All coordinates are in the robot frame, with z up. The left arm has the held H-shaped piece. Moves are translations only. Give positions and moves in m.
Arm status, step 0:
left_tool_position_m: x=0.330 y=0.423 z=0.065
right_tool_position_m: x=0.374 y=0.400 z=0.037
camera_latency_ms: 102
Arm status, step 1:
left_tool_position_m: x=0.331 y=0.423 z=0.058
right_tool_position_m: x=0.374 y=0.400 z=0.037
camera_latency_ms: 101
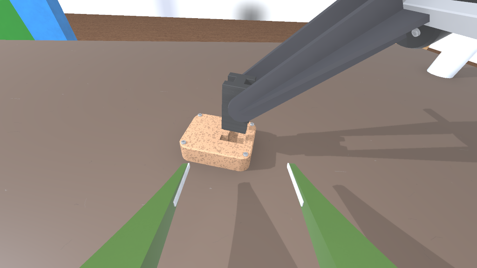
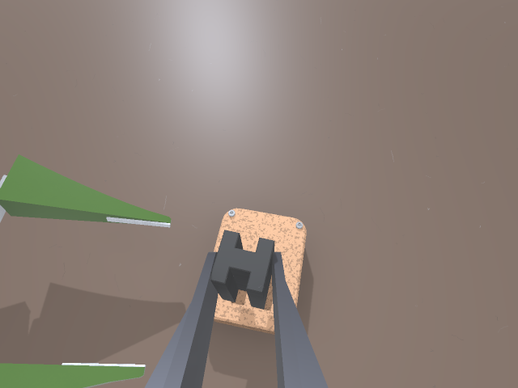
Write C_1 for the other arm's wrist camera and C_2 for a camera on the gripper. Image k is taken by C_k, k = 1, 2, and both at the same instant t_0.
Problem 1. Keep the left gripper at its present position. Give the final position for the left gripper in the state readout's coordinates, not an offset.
x=0.331 y=0.423 z=0.058
